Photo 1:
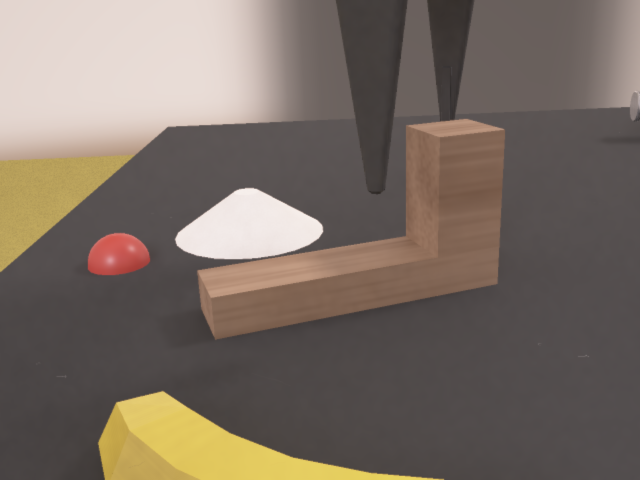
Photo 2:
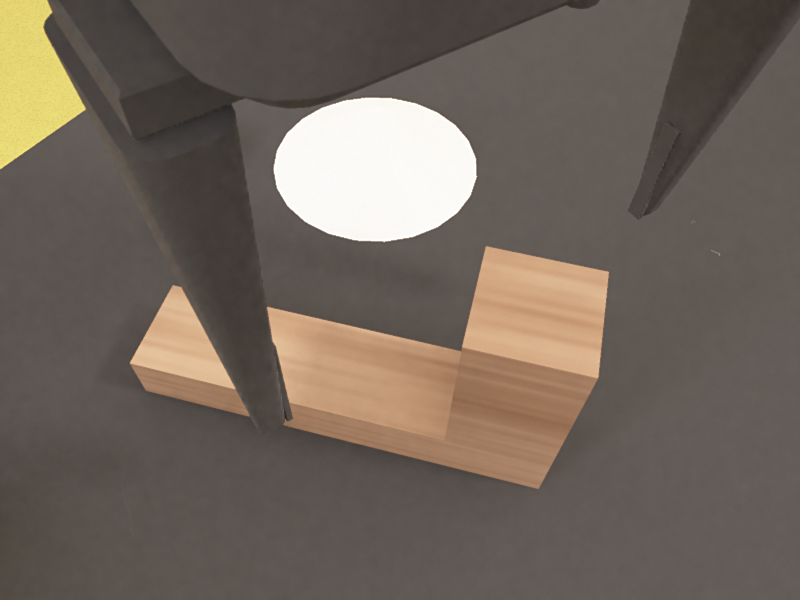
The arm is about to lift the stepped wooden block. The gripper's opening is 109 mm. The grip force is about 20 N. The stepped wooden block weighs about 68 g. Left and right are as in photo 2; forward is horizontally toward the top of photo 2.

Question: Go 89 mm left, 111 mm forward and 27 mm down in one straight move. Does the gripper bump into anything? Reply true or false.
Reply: false
